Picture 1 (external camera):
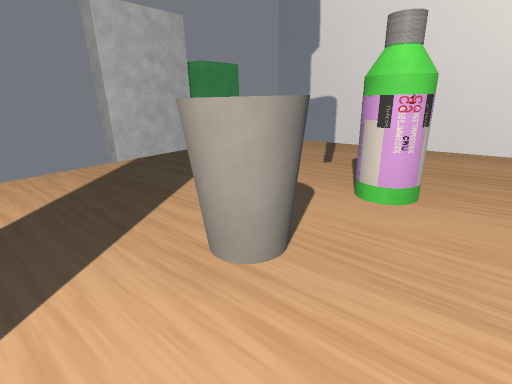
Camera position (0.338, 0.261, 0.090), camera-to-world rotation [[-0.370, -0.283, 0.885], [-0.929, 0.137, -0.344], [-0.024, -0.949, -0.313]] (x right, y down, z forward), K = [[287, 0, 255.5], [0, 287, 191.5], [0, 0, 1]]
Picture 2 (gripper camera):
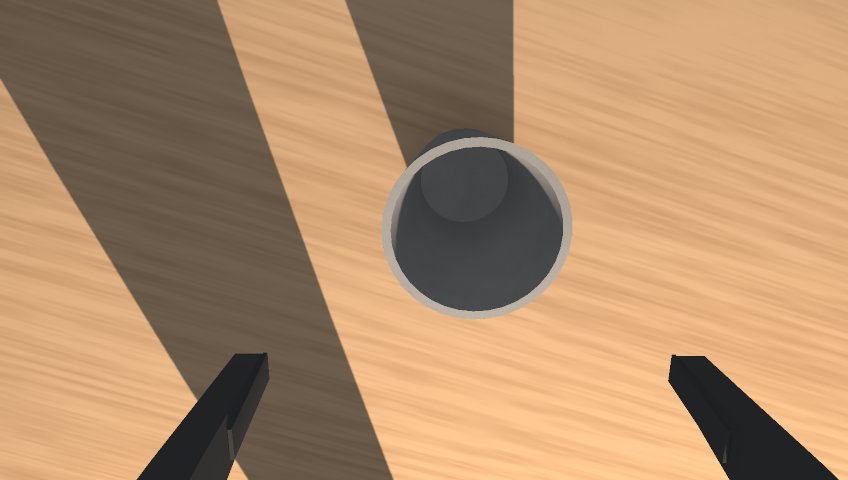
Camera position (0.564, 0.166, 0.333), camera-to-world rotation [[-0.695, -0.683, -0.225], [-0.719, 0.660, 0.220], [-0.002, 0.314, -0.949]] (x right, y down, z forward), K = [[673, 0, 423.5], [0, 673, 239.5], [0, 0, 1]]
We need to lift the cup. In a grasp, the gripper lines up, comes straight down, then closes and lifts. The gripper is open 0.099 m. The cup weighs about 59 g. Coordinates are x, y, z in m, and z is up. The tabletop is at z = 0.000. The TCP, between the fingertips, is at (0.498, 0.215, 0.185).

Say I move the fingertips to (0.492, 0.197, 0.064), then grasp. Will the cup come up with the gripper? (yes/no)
yes

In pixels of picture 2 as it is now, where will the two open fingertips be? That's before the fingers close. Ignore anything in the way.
(373, 204) and (613, 205)

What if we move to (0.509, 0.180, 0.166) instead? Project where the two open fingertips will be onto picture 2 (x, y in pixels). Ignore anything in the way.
(343, 218) and (726, 220)

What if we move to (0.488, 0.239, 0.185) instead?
(237, 446) and (621, 448)

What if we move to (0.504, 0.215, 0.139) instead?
(286, 280) and (606, 282)

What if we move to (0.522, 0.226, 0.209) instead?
(123, 380) and (598, 383)

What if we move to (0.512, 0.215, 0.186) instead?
(226, 329) and (638, 331)

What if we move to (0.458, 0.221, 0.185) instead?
(366, 477) and (744, 479)
